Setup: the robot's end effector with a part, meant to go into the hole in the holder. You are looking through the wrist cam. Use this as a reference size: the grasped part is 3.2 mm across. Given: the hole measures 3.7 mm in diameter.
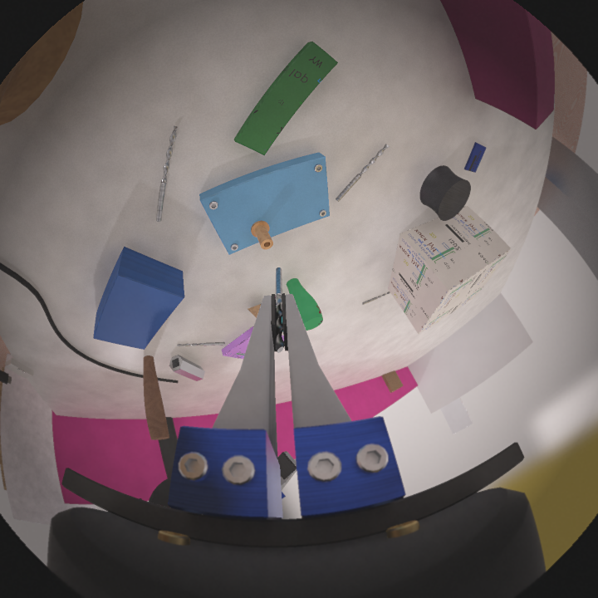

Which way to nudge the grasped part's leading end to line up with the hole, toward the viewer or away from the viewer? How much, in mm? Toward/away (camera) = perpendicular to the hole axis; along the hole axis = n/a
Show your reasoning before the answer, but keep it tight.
Leading end at (278, 269), hole at (267, 244)
Gap along the axis ≈ 19.5 mm
Pushed straight in, it lands at (267, 245)
Its miss has a component of 1.3 px away from the viewer
Scale that way ≈ 1.3 px/mm
Offset = 1.3 / 1.3 = 1.0 mm
Answer: 1.0 mm toward

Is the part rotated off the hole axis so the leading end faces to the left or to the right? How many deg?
11° right

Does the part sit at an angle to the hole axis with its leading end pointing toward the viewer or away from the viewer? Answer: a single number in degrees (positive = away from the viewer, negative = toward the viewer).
+24

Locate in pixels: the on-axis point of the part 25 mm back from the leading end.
(279, 298)

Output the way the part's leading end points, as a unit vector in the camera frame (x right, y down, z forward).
[-0.08, -0.58, 0.81]

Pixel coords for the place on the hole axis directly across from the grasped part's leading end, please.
(278, 268)
